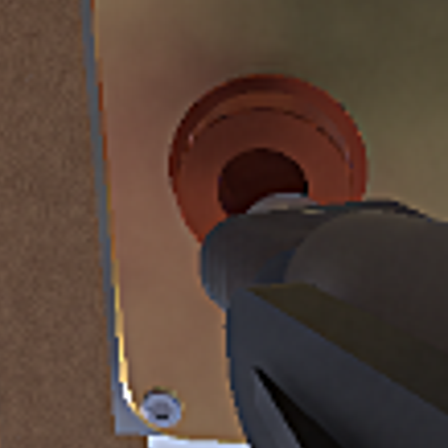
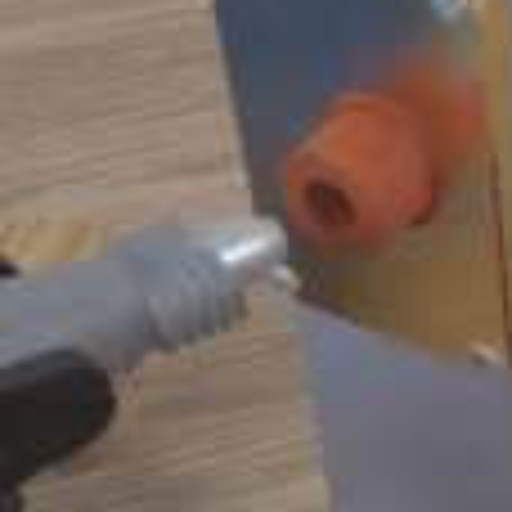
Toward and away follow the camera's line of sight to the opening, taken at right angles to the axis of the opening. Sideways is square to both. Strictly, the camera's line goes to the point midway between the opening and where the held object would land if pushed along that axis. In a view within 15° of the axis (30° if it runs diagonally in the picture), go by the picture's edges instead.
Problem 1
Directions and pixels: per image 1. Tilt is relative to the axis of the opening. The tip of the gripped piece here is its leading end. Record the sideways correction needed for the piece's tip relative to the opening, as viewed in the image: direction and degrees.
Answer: Right, 22°

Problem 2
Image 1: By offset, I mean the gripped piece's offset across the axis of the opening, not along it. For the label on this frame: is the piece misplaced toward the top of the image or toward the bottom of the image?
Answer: Bottom

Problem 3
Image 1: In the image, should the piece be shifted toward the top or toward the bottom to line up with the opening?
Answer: Toward the top

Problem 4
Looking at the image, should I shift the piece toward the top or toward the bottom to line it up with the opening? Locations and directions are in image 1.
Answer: Shift it toward the top of the image.

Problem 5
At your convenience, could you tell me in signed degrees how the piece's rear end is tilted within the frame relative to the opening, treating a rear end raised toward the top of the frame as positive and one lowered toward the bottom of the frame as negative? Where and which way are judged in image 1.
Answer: +2°

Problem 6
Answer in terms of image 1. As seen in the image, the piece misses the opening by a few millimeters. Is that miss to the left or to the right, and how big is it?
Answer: To the right, 1 mm

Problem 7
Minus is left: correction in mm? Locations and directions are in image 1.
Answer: -1 mm

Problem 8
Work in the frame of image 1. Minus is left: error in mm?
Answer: 1 mm
